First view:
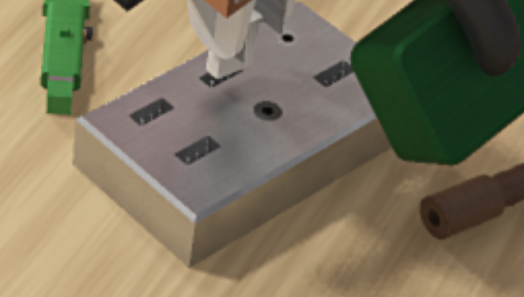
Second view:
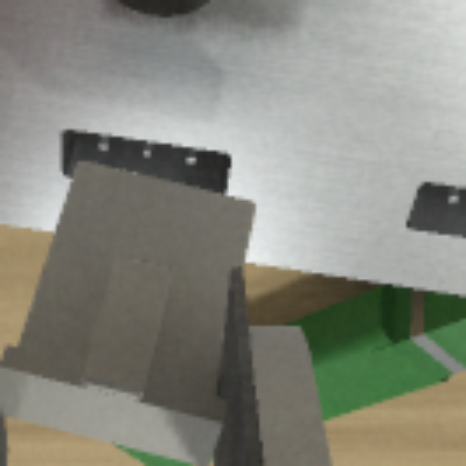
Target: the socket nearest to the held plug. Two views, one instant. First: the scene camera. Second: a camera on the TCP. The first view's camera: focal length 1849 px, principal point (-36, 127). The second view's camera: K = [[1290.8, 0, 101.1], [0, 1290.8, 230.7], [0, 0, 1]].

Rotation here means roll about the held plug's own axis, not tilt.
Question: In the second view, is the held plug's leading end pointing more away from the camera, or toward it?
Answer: Away
